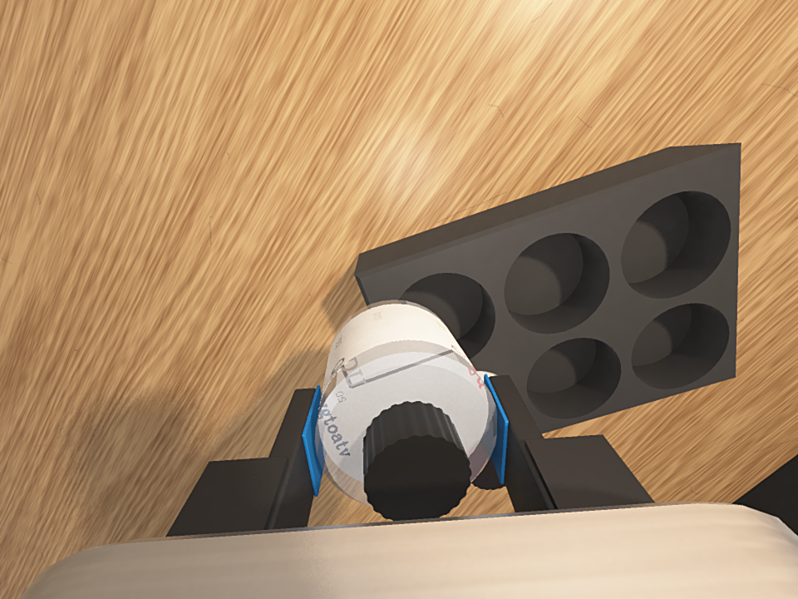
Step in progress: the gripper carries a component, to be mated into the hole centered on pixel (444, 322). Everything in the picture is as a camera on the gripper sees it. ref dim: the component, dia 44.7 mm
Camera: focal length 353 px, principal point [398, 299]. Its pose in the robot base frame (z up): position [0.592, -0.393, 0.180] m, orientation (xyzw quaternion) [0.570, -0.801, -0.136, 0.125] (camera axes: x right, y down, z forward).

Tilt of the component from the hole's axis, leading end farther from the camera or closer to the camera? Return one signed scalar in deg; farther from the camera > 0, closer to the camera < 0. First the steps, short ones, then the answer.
If it were straight, the component would be seen about 31° from end-on
It's seen about 26° from end-on
Its tail end leans 31 - 26 = 5° closer to the camera, so its leading end points farther from the camera
=> 5

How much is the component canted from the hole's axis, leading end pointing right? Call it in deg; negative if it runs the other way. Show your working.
Leading end at [392, 357]
50 mm back along its center line: [413, 455]
If it were straight, that would be at [398, 470]
The difference has a component of 18.0 px right
At about 4.41 px/mm, that's 18.0 / 4.41 = 4.1 mm
Its tail end leans asin(4.1 / 50) = 5° that way, so its leading end points left
=> -5

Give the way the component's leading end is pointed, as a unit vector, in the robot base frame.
[-0.06, 0.09, -0.99]

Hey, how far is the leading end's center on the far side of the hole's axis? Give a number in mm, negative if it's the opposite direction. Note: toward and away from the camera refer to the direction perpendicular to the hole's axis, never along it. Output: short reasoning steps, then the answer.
Leading end at [392, 357], hole at [444, 322]
Gap along the axis ≈ 30.8 mm
Pushed straight in, it lands at [390, 322]
Its miss has a component of 12.2 px closer to the camera
Scale that way ≈ 2.05 px/mm
Offset = 12.2 / 2.05 = 6.0 mm
=> -6.0

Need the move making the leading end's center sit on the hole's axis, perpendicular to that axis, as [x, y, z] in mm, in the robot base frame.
[-8.4, -22.3, 0.0]

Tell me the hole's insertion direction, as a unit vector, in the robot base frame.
[0.00, 0.00, -1.00]

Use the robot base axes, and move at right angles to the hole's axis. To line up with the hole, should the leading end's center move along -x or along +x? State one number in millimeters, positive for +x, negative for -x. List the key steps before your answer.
Move right ≈ 23.1 mm, along [-0.11, -0.99, 0.00]
Move farther from the camera ≈ 5.9 mm, along [-0.99, 0.11, 0.00]
x: 23.1 × -0.11 + 5.9 × -0.99 = -8.4 mm
=> -8.4

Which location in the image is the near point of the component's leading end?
[378, 305]

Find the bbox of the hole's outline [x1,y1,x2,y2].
[392, 272, 495, 367]

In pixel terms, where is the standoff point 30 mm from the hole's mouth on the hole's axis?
[457, 357]

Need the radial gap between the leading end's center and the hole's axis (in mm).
23.8
